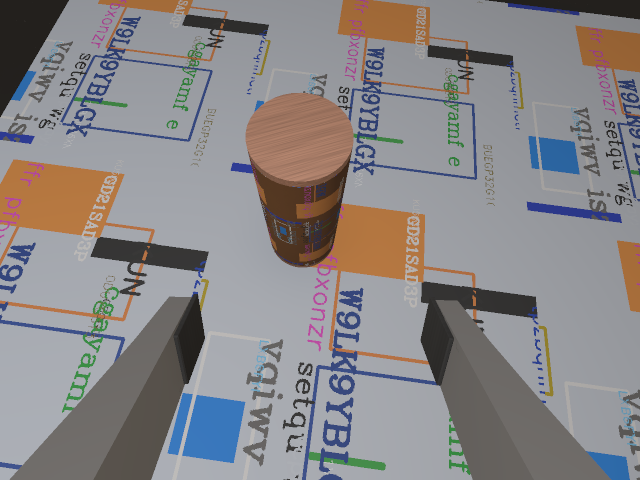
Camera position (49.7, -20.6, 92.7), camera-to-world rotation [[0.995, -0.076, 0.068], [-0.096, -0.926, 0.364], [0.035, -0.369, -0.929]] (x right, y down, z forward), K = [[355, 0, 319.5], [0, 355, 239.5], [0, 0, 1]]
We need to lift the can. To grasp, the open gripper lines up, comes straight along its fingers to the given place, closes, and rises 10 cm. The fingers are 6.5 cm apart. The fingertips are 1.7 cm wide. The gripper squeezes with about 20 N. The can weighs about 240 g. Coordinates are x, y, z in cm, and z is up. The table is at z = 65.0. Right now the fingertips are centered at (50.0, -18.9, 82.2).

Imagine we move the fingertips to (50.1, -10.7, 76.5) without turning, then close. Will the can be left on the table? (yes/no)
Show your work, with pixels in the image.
Open fingertips: (237, 177) and (361, 180)
Their height above the table: 11.5 cm
Way in: clear.
The fingers overlap it by 2.1 cm from their tips.
Width at the pads: 4.9 cm
Once gripped, the pads press on it about 20° from head-on.
Weight: about 240 g
Center of mass: (301, 199)
The pads can hold that.
Answer: no
